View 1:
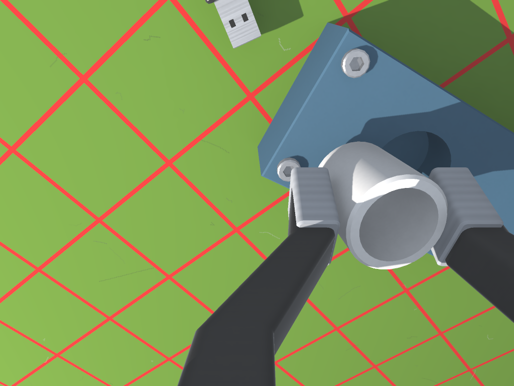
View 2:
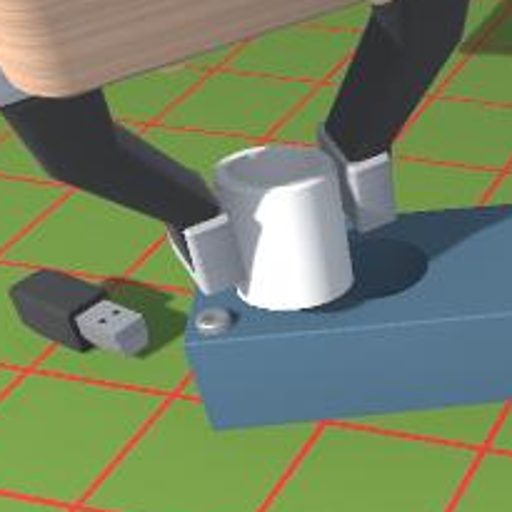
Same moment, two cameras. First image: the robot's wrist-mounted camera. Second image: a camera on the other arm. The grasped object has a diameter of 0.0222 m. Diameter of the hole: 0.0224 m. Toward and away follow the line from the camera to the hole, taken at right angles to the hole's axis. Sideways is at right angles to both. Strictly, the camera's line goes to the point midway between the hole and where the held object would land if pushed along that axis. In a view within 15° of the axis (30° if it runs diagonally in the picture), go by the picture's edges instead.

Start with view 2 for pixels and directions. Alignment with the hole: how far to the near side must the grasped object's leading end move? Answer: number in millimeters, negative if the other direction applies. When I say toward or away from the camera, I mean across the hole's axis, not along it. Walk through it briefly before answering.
View 2: leading end at [295, 282], hole at [374, 268]
View 1: leading end at [353, 182], hole at [410, 169]
Let g be the gap along the axis, d the offset away from view 2's camera, and s the offset to the right in view 2
s ≈ -15.7 mm
In view 2 it looks -0.4 mm out along the axis: 0.84 g + 0.54 d + 0.02 s = -0.4
In view 1 it looks -12.3 mm across the axis (right is positive): 0.92 d + 0.4 s = -12.3
Solving: g = 4.1 mm, d = -6.5 mm
Final answer: -6.5

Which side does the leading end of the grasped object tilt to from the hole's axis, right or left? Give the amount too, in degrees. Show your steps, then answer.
Leading end at [295, 282]
20 mm back along its center line: [278, 188]
If it were straight, that would be at [271, 194]
The difference has a component of 7.5 px right
At about 5.52 px/mm, that's 7.5 / 5.52 = 1.4 mm
Its tail end leans asin(1.4 / 20) = 4° that way, so its leading end points left
Final answer: 4° left

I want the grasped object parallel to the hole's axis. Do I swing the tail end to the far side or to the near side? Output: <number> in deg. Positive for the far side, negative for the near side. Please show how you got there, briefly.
If it were straight, the grasped object would be seen about 57° from end-on
It's seen about 63° from end-on
Its tail end leans 63 - 57 = 6° to the far side, so its leading end points to the near side
Final answer: -6

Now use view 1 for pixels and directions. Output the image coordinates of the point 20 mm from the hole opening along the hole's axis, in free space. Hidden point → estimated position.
[446, 206]

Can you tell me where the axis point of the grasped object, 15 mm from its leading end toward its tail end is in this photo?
[378, 206]

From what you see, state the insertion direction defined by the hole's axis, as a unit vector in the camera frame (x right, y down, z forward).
[-0.04, -0.48, 0.88]

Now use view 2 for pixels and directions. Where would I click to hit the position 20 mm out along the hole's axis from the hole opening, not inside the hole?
[355, 182]

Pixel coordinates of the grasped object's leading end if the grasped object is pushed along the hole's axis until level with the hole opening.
[300, 300]

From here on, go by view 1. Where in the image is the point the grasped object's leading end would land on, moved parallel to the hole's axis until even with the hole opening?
[349, 175]
